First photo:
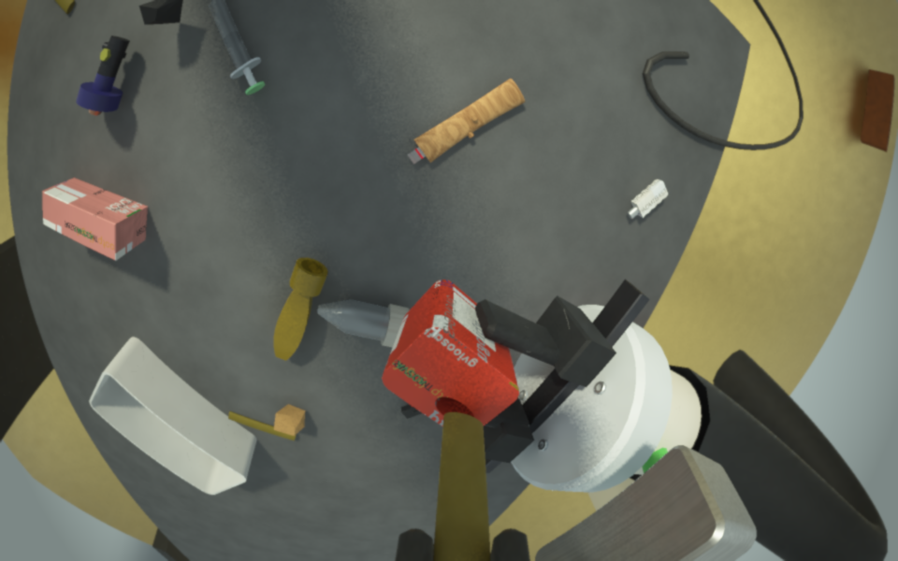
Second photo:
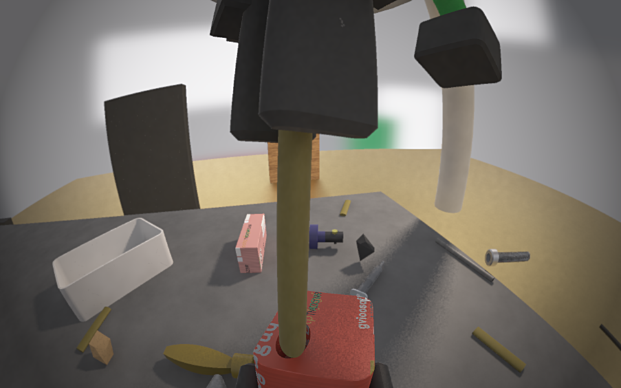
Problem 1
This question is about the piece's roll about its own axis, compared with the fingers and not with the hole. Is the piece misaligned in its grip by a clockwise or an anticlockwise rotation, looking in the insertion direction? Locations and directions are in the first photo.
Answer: Clockwise
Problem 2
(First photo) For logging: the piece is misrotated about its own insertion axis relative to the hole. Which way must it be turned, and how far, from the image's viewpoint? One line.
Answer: clockwise 18 degrees
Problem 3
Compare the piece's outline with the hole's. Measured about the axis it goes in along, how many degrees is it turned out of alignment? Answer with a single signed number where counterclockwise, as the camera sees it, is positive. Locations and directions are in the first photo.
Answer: +18 degrees
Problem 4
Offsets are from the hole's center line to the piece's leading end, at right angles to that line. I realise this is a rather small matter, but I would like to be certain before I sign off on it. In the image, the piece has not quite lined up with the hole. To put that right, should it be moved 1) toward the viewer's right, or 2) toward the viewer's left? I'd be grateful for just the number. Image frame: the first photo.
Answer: 2
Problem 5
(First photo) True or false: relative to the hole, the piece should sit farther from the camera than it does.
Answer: False
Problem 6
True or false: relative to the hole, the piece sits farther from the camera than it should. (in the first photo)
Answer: True
